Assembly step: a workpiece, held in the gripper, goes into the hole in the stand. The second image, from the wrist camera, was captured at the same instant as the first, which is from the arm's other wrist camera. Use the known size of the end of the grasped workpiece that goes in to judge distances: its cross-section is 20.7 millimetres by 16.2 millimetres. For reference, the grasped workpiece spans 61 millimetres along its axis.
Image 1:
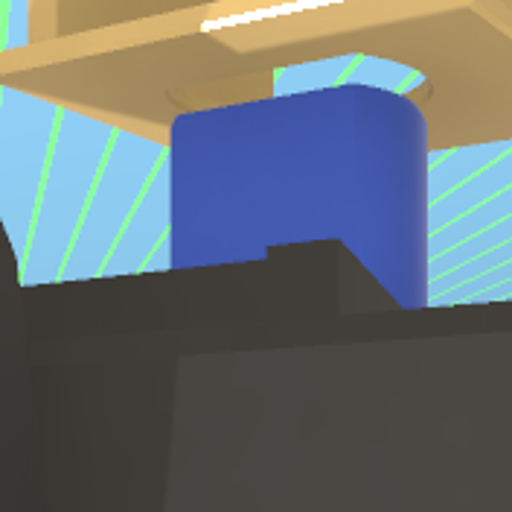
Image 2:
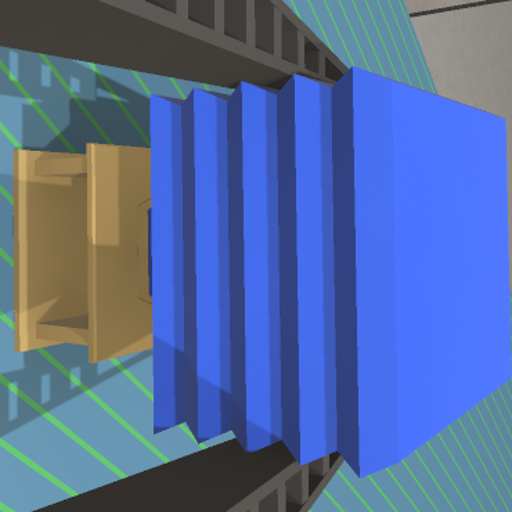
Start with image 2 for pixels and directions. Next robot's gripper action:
It's lined up and straight, so slide it straight in.
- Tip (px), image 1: [298, 117]
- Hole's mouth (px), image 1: [298, 94]
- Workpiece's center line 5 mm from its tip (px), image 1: [298, 179]
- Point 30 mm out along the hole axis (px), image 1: [299, 467]
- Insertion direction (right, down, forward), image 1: [0.00, -1.00, 0.02]
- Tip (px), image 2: [169, 250]
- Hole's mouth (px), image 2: [162, 250]
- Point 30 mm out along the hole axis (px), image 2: [285, 253]
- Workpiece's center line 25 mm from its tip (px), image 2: [271, 252]
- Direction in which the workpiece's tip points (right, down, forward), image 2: [-0.86, 0.02, 0.51]
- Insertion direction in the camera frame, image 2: [-0.86, 0.02, 0.51]
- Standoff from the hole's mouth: 1.9 mm
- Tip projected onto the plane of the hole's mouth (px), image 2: [162, 250]
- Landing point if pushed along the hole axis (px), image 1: [298, 94]
